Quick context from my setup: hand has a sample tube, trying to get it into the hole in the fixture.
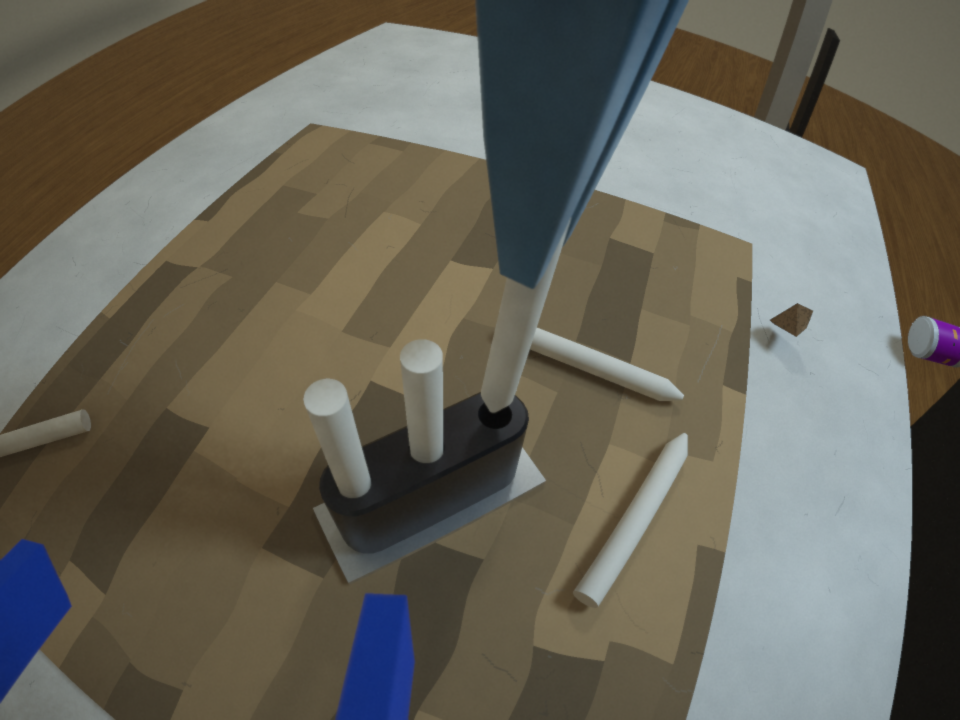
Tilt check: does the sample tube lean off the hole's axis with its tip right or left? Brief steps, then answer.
Tip at [493, 409]
50 mm back along its center line: [519, 312]
If it were straight, that would be at [506, 308]
The difference has a component of 13.6 px right
At about 3.74 px/mm, that's 13.6 / 3.74 = 3.6 mm
Its back end leans asin(3.6 / 50) = 4° that way, so its tip points left
Answer: Left

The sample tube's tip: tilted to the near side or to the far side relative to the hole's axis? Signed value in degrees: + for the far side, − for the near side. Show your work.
Tip at [493, 409]
50 mm back along its center line: [519, 312]
If it were straight, that would be at [506, 308]
The difference has a component of 1.9 px to the near side
At about 2.71 px/mm, that's 1.9 / 2.71 = 0.7 mm
Its back end leans asin(0.7 / 50) = 1° that way, so its tip points to the far side
Answer: 1

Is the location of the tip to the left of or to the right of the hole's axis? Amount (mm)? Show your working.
Tip at [493, 409], hole at [495, 414]
Gap along the axis ≈ 2.4 mm
Pushed straight in, it lands at [492, 413]
Its miss has a component of 2.7 px left
Scale that way ≈ 2.91 px/mm
Offset = 2.7 / 2.91 = 0.9 mm
Answer: Left, 0.9 mm
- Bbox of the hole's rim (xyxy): [478, 400, 512, 428]
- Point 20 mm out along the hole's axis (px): [500, 380]
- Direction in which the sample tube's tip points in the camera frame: [-0.12, 0.59, 0.80]
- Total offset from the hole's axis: 1.0 mm
